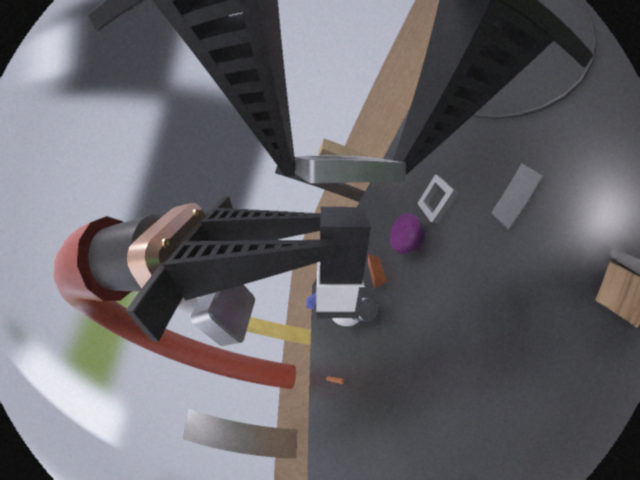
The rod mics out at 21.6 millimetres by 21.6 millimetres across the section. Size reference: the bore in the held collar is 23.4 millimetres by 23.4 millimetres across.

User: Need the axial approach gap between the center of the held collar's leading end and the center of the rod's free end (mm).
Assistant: 20.5 mm
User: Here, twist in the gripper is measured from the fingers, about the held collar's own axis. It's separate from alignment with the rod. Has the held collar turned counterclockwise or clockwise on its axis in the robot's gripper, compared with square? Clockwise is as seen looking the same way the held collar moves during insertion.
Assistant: counterclockwise
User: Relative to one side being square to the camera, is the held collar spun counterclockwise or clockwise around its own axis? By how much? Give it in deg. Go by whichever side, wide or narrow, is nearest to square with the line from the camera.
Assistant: counterclockwise, 22°
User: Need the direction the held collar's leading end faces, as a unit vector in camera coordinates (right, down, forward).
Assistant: [-0.01, 0.91, 0.40]
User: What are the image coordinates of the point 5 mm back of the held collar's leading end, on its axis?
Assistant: (343, 163)
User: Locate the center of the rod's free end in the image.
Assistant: (343, 215)
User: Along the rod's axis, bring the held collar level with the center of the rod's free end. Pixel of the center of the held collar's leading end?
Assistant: (340, 220)
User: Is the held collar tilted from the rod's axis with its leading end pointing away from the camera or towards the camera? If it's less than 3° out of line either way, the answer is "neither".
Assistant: towards
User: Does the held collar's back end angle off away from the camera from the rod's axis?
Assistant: yes
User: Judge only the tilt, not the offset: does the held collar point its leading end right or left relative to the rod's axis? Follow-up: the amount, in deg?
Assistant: right, 1°
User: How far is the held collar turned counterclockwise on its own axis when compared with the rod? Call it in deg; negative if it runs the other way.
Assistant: +17
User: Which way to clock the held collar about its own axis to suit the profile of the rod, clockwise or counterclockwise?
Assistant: clockwise
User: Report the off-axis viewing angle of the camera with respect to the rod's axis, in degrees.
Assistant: 65°
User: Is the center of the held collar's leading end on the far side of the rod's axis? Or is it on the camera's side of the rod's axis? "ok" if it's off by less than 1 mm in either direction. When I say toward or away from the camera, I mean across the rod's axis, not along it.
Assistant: camera's side
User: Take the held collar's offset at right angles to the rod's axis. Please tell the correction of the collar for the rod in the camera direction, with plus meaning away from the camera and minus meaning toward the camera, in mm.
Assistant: +5.1 mm
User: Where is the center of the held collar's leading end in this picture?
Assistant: (343, 175)
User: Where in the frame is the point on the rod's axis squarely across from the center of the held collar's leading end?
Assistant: (346, 172)
